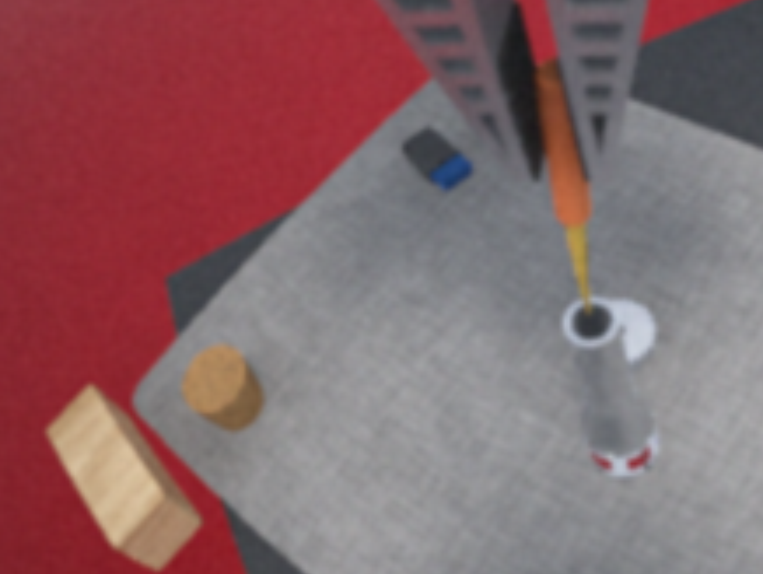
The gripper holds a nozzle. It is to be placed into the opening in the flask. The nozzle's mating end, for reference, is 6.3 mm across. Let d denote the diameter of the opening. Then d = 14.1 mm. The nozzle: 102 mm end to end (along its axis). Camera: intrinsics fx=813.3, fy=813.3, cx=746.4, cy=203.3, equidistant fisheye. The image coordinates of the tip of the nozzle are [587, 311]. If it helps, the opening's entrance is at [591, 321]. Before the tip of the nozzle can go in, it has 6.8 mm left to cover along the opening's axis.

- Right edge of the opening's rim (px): [612, 316]
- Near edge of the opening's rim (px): [596, 339]
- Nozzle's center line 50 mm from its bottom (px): [574, 215]
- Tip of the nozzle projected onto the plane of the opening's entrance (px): [590, 323]
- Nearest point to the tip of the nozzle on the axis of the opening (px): [588, 309]
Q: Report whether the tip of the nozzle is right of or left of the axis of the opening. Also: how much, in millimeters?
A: Left, 0.3 mm
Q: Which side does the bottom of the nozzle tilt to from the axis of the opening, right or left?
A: Left
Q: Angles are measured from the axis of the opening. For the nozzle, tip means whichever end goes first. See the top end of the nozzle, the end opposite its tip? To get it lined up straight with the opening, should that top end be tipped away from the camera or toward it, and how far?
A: Away from the camera, 4 degrees.
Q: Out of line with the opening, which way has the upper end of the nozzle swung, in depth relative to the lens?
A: Toward the lens
